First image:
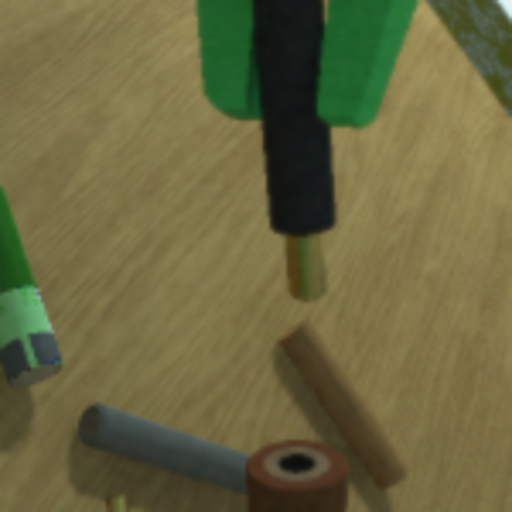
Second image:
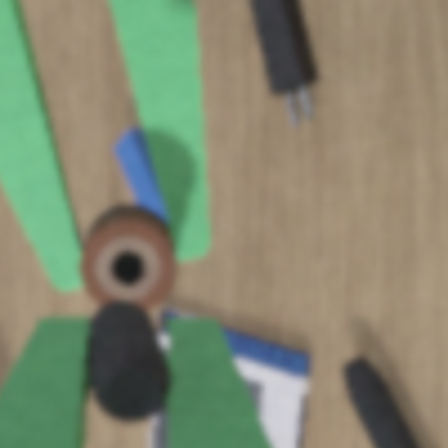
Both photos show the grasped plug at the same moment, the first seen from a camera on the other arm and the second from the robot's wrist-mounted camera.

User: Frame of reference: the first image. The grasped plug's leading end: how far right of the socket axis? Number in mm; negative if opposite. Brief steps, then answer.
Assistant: Tip at (308, 296), socket at (296, 463)
Gap along the axis ≈ 26.0 mm
Pushed straight in, it lands at (309, 453)
Its miss has a component of 12.9 px right
Scale that way ≈ 6.52 px/mm
Offset = 12.9 / 6.52 = 2.0 mm
Answer: 2.0

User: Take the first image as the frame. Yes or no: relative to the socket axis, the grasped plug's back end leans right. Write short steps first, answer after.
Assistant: Tip at (308, 296)
30 mm back along its center line: (293, 92)
If it were straight, that would be at (306, 91)
The difference has a component of 12.8 px left
At about 7.44 px/mm, that's 12.8 / 7.44 = 1.7 mm
Its back end leans asin(1.7 / 30) = 3° that way, so its tip points right
Answer: no

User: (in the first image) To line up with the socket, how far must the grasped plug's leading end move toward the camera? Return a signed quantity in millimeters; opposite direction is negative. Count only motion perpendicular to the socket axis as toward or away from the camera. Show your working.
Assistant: Tip at (308, 296), socket at (296, 463)
Gap along the axis ≈ 26.0 mm
Pushed straight in, it lands at (309, 453)
Its miss has a component of 10.1 px away from the camera
Scale that way ≈ 3.3 px/mm
Offset = 10.1 / 3.3 = 3.1 mm
Answer: 3.1

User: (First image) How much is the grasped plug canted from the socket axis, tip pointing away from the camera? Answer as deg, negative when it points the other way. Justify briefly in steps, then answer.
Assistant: If it were straight, the grasped plug would be seen about 68° from end-on
It's seen about 67° from end-on
Its back end leans 68 - 67 = 1° toward the camera, so its tip points away from the camera
Answer: 1
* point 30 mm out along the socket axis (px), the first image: (293, 278)
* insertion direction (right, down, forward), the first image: [0.00, 0.86, 0.51]
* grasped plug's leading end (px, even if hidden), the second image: (118, 320)
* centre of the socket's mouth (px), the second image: (128, 268)
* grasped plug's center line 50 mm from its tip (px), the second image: (133, 392)
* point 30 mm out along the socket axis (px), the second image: (125, 301)
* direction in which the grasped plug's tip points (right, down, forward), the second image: [-0.05, -0.12, 0.99]
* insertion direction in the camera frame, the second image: [0.00, -0.16, 0.99]
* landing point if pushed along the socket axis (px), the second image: (121, 289)

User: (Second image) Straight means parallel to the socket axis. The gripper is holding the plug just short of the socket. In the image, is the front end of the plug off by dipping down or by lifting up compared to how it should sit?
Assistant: down

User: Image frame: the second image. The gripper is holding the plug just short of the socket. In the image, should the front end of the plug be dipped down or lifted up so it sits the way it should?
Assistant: up
